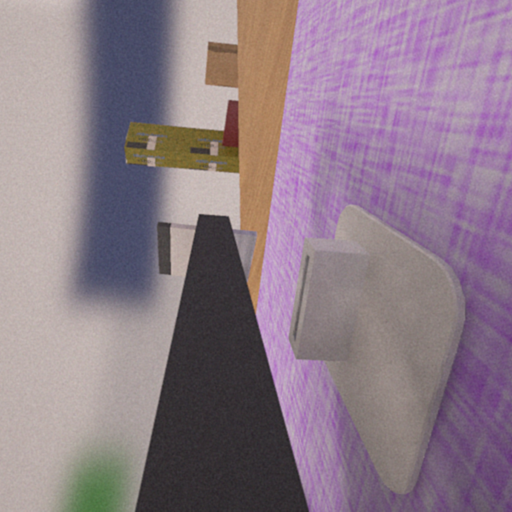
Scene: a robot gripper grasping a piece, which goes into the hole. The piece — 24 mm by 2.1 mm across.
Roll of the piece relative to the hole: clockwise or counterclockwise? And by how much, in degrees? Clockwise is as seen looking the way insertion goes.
clockwise, 26°
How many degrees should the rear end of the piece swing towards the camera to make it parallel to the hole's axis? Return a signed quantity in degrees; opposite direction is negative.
+3
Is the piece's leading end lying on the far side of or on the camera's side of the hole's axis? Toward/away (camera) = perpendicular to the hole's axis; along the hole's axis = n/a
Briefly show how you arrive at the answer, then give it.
Leading end at x=252, y=258, hole at x=300, y=298
Gap along the axis ≈ 9.2 mm
Pushed straight in, it lands at x=278, y=260
Its miss has a component of 22.9 px away from the camera
Scale that way ≈ 0.88 px/mm
Offset = 22.9 / 0.88 = 26.0 mm
Answer: far side
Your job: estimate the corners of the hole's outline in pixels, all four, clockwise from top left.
x=306, y=253, x=309, y=257, x=295, y=341, x=292, y=335
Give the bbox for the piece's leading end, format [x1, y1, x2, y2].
[247, 231, 257, 282]
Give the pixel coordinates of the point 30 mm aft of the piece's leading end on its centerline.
x=164, y=249
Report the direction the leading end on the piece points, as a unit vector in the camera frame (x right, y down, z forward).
[1.00, 0.10, 0.01]
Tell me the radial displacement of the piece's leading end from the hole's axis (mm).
28.3 mm
